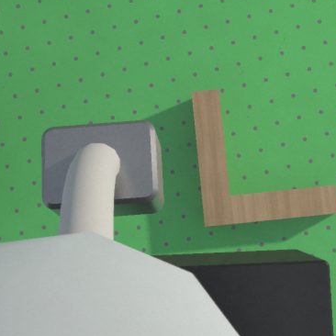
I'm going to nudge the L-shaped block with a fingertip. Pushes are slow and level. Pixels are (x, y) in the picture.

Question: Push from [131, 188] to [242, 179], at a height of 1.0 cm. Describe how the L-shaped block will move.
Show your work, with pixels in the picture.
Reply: In the picture, it goes mostly right.
The center of mass is at [243, 178].
The push's line passes through the center of mass.
Pushing right, through the center of mass, slides it with almost no turn.
Answer: It slides along with almost no turn.
